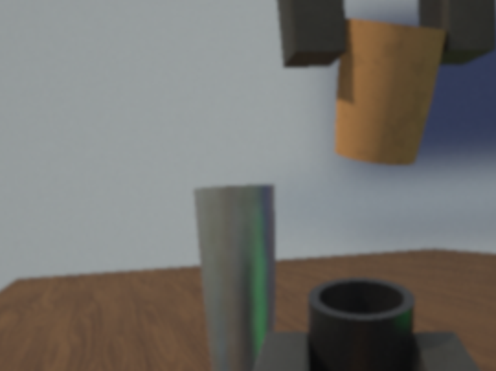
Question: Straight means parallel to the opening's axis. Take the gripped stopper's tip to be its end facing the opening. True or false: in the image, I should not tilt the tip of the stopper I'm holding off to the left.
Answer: True
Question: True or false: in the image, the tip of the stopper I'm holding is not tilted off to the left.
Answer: False
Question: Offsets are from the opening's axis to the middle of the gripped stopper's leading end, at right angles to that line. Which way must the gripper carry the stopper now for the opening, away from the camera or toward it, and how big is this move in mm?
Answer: Away from the camera, 5.9 mm.
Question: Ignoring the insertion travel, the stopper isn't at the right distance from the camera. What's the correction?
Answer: Move it farther from the camera.
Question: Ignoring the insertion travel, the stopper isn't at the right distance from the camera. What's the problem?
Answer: It's too close to the camera.
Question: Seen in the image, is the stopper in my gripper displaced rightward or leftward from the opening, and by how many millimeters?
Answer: Rightward, 2.1 mm
